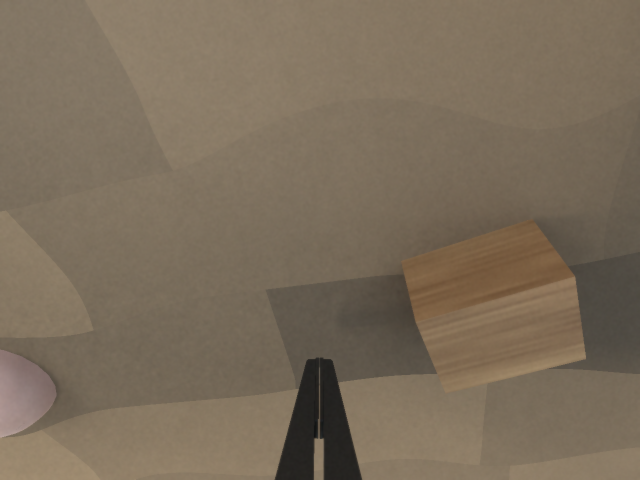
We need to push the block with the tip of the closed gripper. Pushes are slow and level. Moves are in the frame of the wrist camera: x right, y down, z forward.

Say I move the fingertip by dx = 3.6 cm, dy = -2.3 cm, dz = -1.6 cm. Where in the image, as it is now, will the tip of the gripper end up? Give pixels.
(450, 299)

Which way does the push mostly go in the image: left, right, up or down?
right

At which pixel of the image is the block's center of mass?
(488, 307)

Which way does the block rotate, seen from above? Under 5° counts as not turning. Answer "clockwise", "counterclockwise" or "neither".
clockwise
